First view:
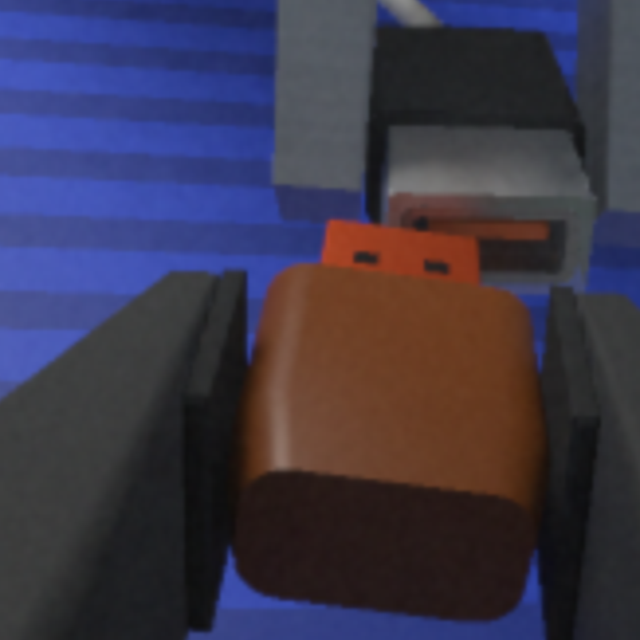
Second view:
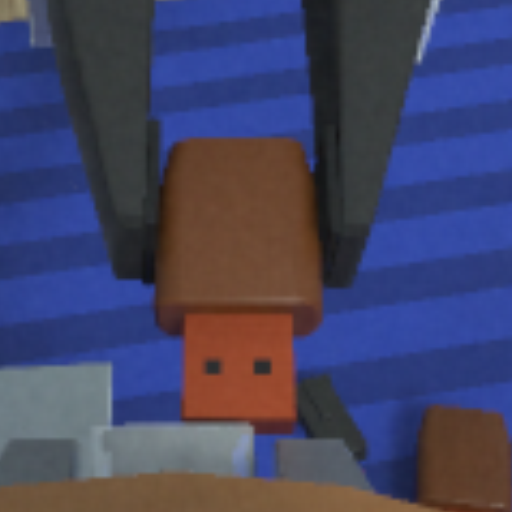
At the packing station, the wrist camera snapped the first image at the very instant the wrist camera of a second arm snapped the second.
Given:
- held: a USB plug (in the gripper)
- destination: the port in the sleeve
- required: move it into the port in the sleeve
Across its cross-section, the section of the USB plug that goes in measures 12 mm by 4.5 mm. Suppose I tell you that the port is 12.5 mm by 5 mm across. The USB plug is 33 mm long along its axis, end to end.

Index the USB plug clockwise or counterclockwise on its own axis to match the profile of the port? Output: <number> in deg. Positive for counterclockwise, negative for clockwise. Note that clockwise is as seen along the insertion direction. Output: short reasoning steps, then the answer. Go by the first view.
Across its tip, its midline runs from (324, 242) to (473, 262)
Matched to the port, that would run from (324, 248) to (474, 256)
So it's rolled about 5° clockwise
Answer: 5
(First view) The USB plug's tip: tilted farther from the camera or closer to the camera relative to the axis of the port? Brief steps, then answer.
Tip at (399, 252)
30 mm back along its center line: (386, 506)
If it were straight, that would be at (415, 519)
The difference has a component of 16.0 px closer to the camera
At about 13.83 px/mm, that's 16.0 / 13.83 = 1.2 mm
Its rear end leans asin(1.2 / 30) = 2° that way, so its tip points farther from the camera
Answer: Farther
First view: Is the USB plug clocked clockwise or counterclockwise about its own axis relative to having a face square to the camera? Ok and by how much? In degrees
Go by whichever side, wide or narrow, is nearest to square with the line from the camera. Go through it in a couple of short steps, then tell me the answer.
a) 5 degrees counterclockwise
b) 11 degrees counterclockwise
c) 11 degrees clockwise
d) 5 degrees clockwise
Across its tip, its midline runs from (324, 242) to (473, 262)
Square to the camera, that would run from (324, 248) to (474, 256)
So it's rolled about 5° clockwise
Answer: d
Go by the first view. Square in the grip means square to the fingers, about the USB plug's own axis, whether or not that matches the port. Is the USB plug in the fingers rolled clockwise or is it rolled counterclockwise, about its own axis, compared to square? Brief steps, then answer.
Across its tip, its midline runs from (324, 242) to (473, 262)
Square in the fingers, that would run from (324, 248) to (474, 256)
So it's rolled about 5° clockwise
Answer: Clockwise
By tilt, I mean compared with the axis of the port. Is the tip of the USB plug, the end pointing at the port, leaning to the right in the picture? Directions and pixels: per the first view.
Yes
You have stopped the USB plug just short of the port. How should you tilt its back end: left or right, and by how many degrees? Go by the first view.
Right, 3°
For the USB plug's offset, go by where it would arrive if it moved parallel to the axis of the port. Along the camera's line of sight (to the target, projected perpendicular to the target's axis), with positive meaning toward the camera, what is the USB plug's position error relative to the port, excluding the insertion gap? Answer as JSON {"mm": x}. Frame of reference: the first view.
{"mm": 1.2}
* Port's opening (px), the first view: (488, 245)
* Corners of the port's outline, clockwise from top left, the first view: (413, 216), (568, 219), (562, 273), (410, 270)
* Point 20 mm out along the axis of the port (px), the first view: (518, 398)
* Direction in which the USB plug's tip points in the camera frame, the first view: [0.02, -0.36, 0.93]
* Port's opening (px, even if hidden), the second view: (170, 440)
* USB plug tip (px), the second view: (238, 427)
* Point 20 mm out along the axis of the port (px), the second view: (164, 269)
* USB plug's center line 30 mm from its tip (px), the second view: (237, 181)
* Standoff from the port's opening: 1.4 mm
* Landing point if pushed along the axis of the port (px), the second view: (239, 439)
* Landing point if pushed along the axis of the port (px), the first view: (399, 243)
